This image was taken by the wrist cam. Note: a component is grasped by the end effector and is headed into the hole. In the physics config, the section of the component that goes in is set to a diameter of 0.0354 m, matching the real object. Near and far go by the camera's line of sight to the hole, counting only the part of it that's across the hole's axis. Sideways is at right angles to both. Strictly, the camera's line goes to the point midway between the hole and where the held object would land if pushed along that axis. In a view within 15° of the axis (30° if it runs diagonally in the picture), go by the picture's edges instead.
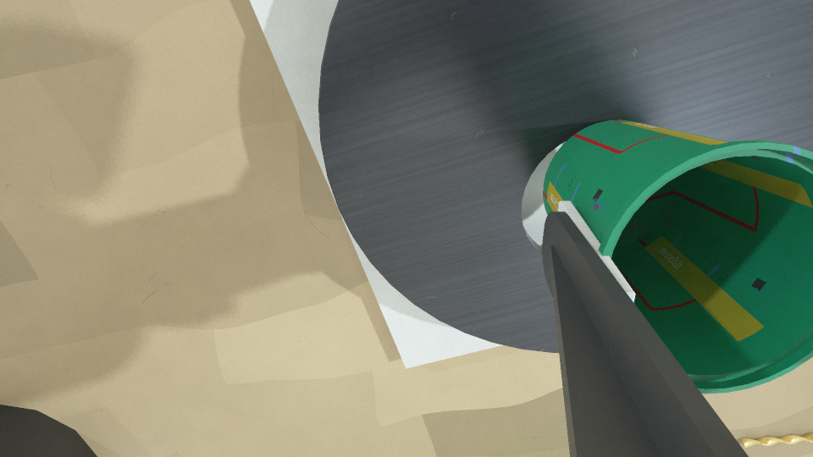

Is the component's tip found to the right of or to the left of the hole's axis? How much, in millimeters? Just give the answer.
right, 4 mm
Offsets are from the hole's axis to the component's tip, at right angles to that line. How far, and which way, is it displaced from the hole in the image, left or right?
4 mm right
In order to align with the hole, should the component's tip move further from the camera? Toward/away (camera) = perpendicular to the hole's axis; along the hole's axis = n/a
yes
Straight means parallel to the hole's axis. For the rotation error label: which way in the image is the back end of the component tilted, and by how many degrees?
Right, 6°
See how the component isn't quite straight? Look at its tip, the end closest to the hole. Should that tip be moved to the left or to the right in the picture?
Right
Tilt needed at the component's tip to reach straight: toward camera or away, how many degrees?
Toward, 7°
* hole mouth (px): (601,203)
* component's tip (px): (610,187)
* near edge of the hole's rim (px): (558,145)
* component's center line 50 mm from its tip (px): (708,259)
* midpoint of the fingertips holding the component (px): (667,234)
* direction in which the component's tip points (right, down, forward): [-0.01, -0.33, 0.94]
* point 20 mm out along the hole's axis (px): (625,239)
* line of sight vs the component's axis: 25°
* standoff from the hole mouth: 4 mm
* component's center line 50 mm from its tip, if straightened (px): (696,299)
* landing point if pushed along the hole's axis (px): (605,180)
